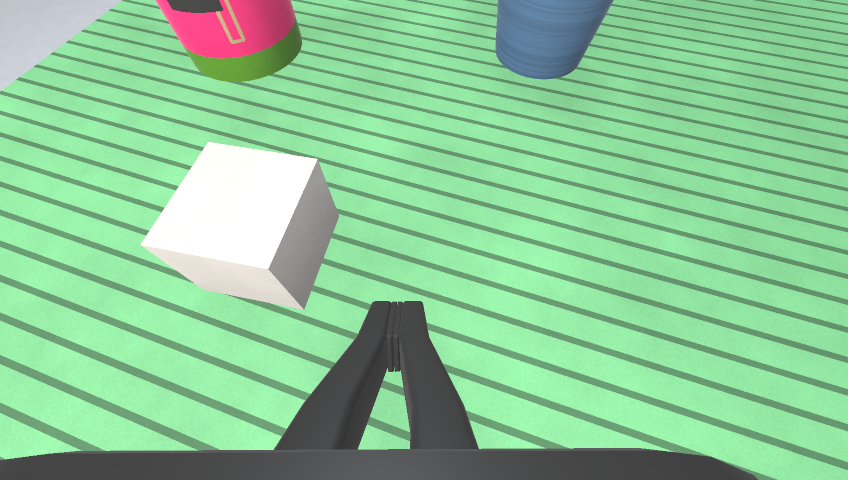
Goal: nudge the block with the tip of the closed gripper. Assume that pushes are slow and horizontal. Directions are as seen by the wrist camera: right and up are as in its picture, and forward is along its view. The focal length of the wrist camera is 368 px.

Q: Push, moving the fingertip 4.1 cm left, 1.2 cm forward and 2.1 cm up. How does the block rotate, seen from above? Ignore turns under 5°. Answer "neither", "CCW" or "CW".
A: neither

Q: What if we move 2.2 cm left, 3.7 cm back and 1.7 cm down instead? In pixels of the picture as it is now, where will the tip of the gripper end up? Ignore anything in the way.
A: (308, 410)

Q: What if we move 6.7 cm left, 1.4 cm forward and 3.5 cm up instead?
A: (237, 223)
